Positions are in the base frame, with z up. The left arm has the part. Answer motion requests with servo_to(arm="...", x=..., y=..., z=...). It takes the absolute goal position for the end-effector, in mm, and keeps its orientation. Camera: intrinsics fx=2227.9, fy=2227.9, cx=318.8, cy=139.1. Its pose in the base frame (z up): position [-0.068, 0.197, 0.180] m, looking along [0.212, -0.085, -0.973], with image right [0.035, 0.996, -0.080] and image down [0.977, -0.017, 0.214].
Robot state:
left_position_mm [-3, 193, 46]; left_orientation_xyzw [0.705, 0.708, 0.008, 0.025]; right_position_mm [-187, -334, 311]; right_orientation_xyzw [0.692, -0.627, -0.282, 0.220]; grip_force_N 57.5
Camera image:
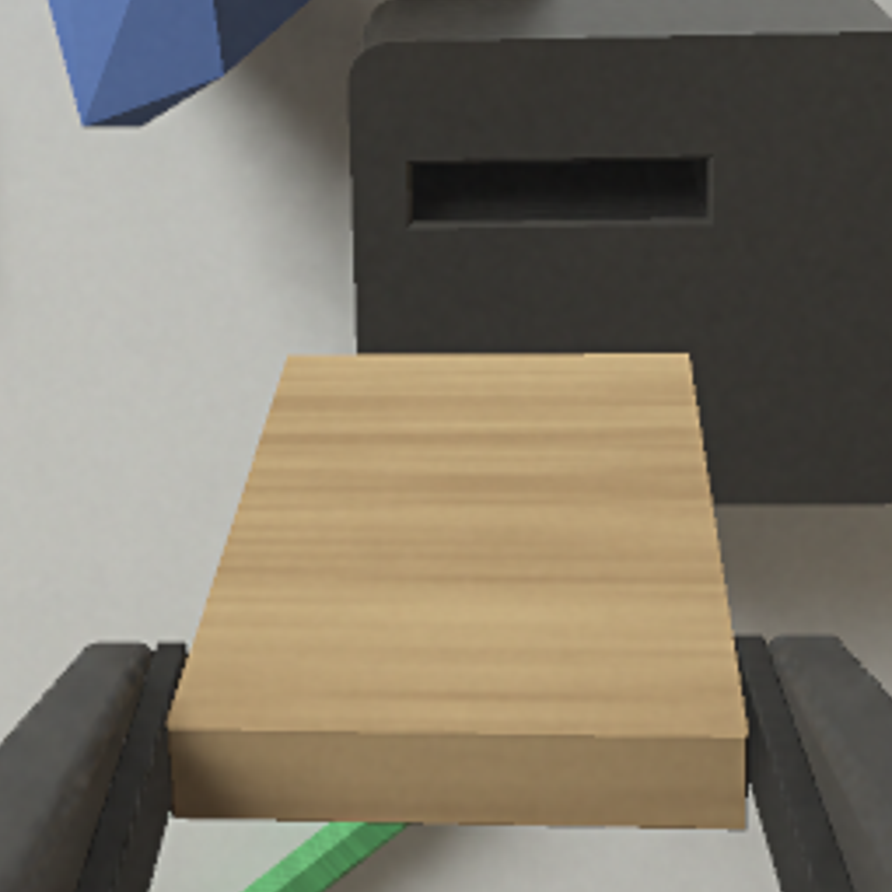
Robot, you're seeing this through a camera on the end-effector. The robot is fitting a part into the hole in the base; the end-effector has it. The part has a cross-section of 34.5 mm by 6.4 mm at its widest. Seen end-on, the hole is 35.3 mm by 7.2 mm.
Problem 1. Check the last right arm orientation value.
[0.692, -0.627, -0.282, 0.220]
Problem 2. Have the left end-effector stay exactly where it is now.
servo_to(arm="left", x=-3, y=193, z=46)
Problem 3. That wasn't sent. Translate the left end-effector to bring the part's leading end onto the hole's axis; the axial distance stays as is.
servo_to(arm="left", x=-2, y=201, z=46)
